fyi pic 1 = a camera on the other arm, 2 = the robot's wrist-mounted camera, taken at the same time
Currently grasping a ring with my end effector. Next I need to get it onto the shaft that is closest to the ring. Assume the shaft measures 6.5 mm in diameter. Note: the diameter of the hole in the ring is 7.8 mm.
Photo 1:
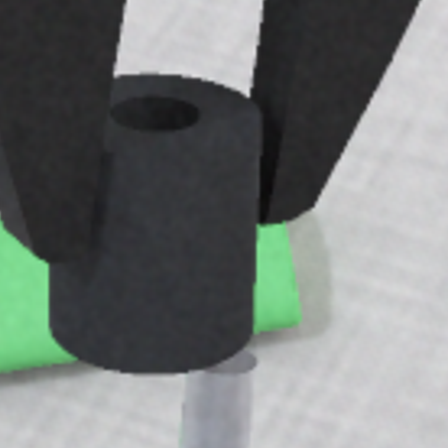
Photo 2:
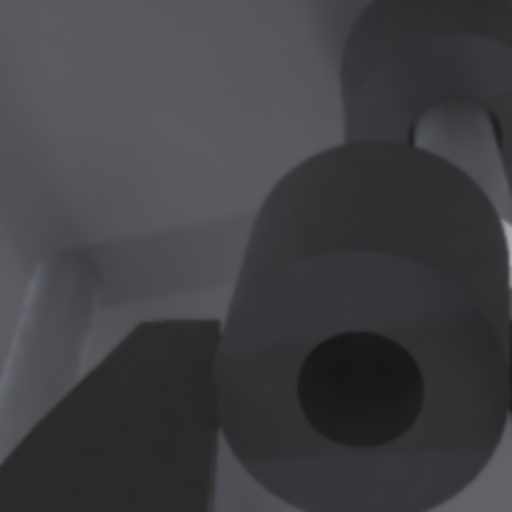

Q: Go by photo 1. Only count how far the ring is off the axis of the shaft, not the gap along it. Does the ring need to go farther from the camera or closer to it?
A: Farther from the camera, by 3.5 mm.
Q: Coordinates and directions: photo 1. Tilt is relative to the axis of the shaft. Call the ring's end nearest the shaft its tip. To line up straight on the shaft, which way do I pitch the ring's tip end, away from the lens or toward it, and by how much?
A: Toward the lens, 4°
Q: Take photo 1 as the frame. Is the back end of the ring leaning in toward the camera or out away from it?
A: toward
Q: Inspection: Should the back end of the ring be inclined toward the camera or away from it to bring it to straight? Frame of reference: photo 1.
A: The back end should be inclined 4° away from the camera.
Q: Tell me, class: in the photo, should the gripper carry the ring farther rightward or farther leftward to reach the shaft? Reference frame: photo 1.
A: It should carry it farther rightward.
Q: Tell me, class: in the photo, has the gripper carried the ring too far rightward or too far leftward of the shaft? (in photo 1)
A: It has carried it too far leftward.
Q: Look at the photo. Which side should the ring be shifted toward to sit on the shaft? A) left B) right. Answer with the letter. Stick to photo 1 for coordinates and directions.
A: B
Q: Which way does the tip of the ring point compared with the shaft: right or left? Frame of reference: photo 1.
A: Right
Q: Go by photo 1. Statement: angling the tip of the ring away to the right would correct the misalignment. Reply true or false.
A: false
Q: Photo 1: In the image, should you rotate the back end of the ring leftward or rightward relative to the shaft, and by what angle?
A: Rightward, 3°
